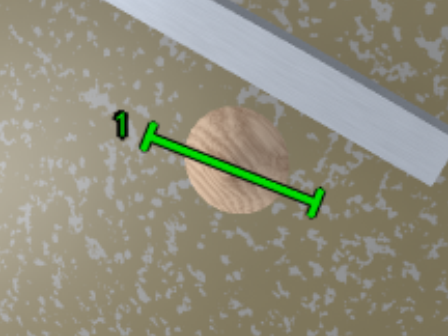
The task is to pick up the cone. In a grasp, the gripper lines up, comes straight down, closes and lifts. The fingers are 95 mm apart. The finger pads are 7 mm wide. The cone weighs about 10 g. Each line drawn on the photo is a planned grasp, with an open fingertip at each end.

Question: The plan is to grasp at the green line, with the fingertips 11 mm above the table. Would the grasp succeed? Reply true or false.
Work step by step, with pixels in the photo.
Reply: Open fingertips: (148, 136) and (315, 203)
Way in: clear.
The fingers overlap it by 7 mm from their tips.
They meet a corner or a slope.
That's too steep for friction to hold.
Answer: false
